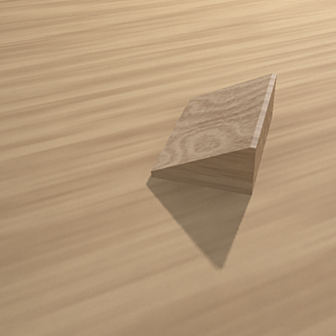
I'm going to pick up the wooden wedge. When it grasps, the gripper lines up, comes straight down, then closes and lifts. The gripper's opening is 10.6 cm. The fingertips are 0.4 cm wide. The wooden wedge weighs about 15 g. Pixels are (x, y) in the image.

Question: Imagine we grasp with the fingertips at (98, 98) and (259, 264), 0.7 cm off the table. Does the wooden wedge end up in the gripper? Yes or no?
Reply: No
